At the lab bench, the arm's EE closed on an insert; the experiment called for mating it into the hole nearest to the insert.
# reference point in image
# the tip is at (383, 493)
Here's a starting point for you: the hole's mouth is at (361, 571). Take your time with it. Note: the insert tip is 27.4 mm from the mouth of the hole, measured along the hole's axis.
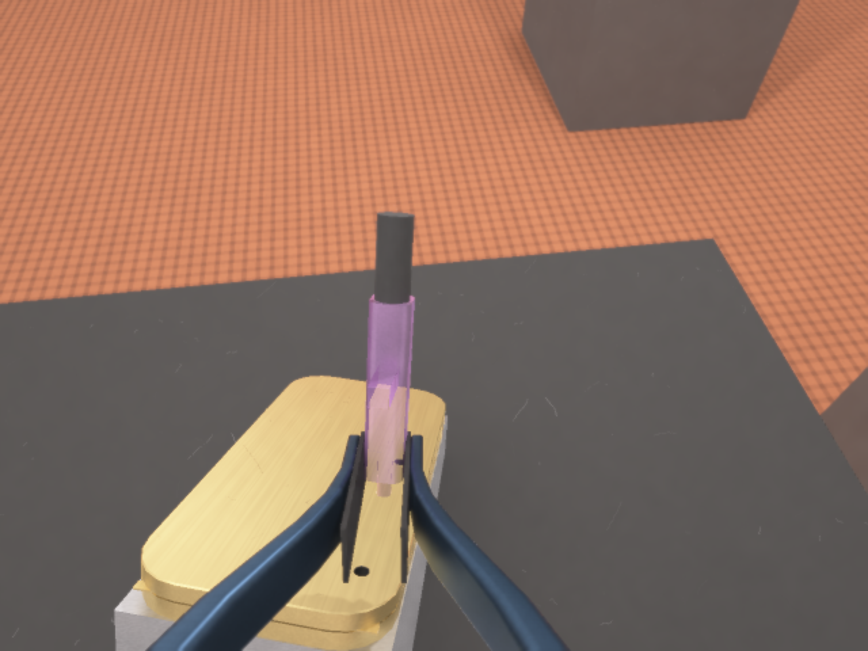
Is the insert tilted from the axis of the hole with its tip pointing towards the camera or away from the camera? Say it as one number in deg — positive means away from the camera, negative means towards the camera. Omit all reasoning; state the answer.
0
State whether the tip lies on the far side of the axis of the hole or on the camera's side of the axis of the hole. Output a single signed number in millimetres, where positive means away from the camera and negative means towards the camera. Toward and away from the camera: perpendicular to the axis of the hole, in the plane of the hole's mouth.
-3.7
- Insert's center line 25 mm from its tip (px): (387, 404)
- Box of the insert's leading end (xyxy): [376, 489, 390, 497]
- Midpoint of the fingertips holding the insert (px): (386, 453)
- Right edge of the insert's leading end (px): (390, 493)
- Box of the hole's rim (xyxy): [354, 566, 369, 576]
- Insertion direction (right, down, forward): [-0.10, 0.95, 0.29]
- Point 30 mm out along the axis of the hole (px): (370, 476)
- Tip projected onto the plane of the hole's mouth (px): (375, 581)
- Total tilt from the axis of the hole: 3°
